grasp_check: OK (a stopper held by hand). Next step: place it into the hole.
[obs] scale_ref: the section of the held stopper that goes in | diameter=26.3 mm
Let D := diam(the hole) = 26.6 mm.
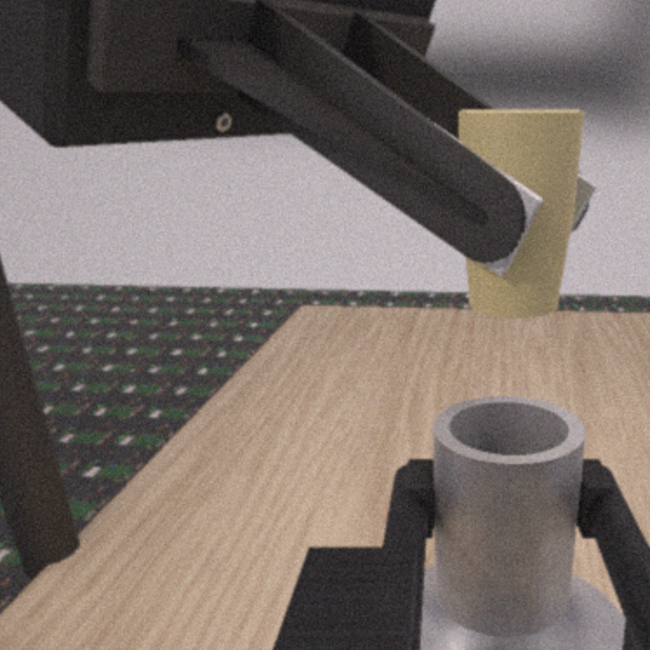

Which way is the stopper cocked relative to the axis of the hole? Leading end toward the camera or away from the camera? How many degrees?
0°
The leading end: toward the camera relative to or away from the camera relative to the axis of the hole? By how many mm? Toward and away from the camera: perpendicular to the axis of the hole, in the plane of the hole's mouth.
29.0 mm away
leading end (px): [513, 305]
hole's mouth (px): [508, 426]
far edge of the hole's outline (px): [509, 402]
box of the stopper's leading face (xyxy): [470, 293, 557, 317]
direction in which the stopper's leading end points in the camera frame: [0.00, 0.91, 0.42]
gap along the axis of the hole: 19.4 mm
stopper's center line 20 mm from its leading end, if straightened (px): [516, 223]
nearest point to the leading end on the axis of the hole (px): [512, 343]
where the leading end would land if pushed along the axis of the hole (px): [510, 377]
